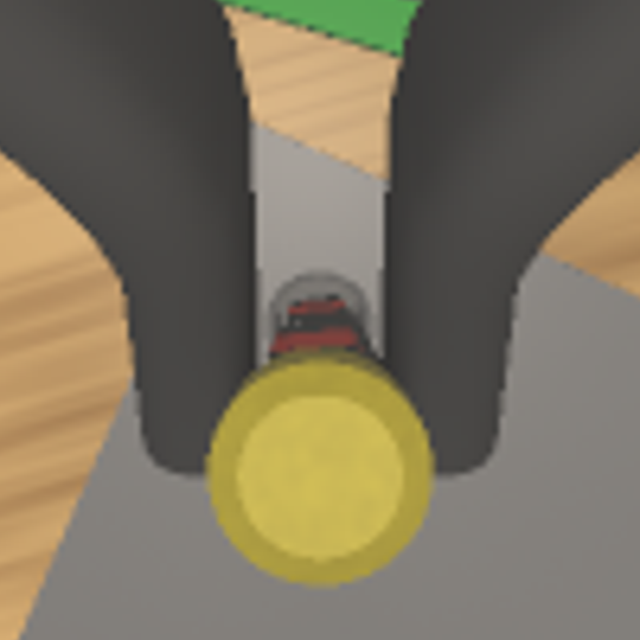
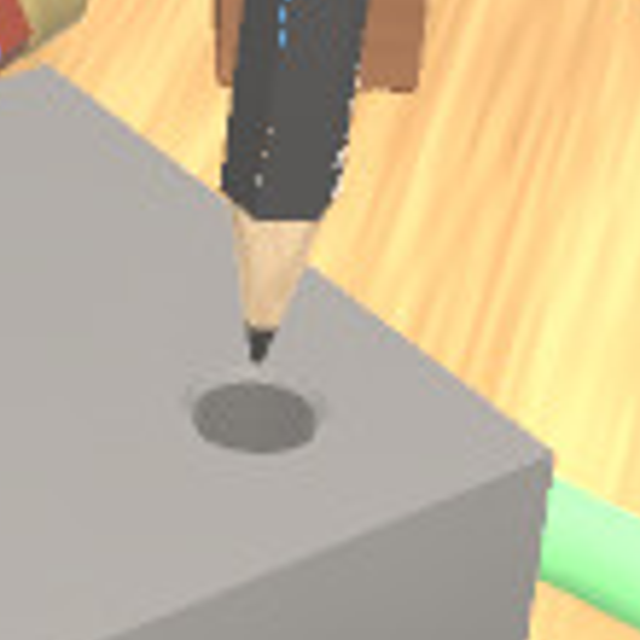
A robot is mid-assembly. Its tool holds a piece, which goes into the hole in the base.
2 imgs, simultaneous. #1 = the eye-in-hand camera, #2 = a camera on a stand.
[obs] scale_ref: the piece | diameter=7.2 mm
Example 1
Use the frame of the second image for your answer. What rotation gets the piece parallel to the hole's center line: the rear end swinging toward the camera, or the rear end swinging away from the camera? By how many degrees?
Away, 0.7°
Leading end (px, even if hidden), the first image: (320, 330)
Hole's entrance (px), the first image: (319, 325)
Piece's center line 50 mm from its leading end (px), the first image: (320, 361)
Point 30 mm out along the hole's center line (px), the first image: (322, 359)
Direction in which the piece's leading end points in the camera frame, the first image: [0.00, -0.20, 0.98]
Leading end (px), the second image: (256, 359)
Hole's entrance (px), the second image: (254, 408)
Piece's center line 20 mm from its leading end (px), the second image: (295, 75)
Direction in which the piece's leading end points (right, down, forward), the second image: [-0.07, 0.77, 0.64]
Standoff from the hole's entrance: 4 mm
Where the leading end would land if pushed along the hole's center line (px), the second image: (253, 407)
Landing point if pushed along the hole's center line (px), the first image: (319, 327)
